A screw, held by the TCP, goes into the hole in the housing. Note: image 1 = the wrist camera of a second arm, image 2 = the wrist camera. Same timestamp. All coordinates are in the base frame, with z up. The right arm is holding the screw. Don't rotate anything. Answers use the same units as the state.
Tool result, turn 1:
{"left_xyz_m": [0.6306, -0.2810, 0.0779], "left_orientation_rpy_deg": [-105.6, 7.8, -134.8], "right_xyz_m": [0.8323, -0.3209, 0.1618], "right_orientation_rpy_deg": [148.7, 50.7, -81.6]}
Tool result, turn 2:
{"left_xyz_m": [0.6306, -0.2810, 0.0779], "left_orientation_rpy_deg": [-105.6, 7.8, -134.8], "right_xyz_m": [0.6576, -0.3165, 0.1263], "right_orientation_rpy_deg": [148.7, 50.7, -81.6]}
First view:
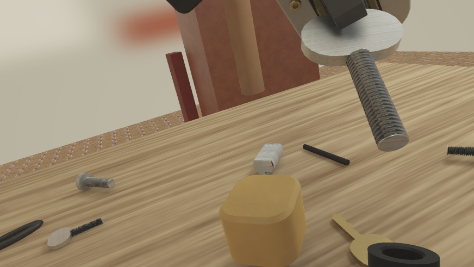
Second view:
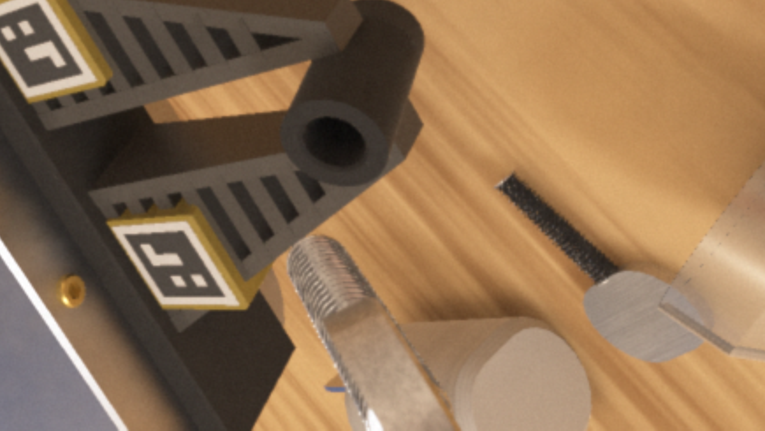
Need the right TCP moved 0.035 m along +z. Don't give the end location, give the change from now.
[0.0000, 0.0000, 0.0350]
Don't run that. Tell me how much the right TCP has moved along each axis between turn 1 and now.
[-0.1747, 0.0044, -0.0355]
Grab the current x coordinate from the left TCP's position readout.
0.6306 m
